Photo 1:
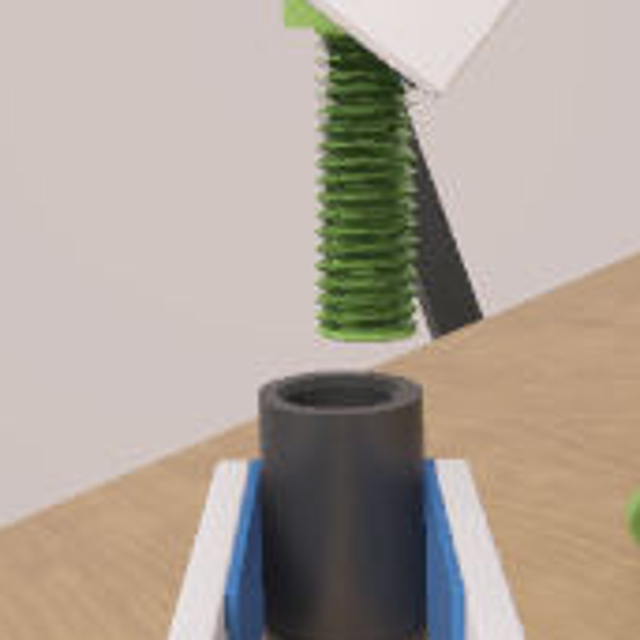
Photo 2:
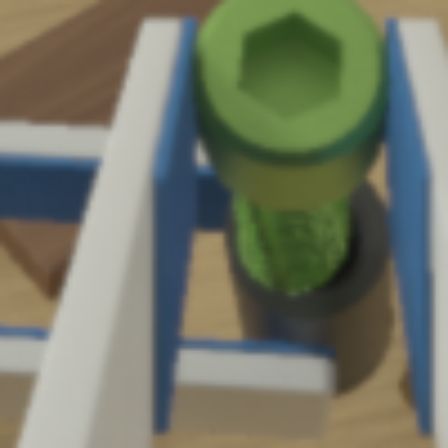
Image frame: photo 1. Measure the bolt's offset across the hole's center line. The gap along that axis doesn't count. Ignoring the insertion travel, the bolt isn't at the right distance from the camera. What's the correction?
Move it farther from the camera.
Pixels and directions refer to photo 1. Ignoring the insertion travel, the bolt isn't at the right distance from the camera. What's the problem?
It's too close to the camera.
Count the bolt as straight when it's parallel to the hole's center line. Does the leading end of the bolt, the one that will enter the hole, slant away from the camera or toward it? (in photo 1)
toward
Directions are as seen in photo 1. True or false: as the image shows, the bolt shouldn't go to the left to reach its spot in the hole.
False
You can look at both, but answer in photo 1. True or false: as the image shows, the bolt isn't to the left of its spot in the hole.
True
